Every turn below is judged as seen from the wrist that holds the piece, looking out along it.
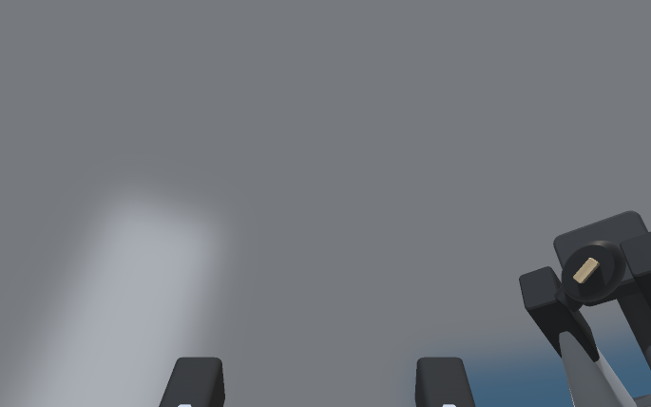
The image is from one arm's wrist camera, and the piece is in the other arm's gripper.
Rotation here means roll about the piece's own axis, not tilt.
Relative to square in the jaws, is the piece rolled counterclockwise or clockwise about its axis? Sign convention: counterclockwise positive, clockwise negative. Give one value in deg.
-30

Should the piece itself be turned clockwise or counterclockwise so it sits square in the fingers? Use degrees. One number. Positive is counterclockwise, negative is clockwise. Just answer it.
30
